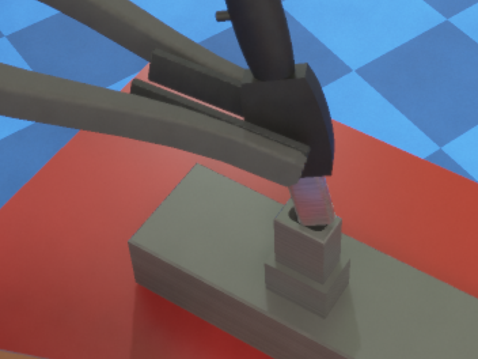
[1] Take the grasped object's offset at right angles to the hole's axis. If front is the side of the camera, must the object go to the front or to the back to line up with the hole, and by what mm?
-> To the back, 1 mm.
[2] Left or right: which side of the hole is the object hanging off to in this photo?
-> right
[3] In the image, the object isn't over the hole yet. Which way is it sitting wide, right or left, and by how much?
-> Right, 2 mm
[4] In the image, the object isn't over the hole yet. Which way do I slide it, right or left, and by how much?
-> Left, 2 mm
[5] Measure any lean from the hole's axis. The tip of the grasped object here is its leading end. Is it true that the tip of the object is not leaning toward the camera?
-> No
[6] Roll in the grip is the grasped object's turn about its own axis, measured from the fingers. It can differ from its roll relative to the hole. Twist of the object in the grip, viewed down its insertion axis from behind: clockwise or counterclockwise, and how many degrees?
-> Counterclockwise 11.8°
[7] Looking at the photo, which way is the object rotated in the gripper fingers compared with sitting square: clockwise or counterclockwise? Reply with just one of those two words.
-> counterclockwise
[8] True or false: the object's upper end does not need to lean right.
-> false
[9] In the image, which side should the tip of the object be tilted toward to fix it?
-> Left
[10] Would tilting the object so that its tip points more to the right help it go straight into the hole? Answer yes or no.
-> no
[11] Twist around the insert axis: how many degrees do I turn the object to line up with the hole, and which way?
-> 25.2°, clockwise
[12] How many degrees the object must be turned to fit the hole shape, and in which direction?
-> 25.2° clockwise
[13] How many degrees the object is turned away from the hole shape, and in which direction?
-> 25.2° counterclockwise
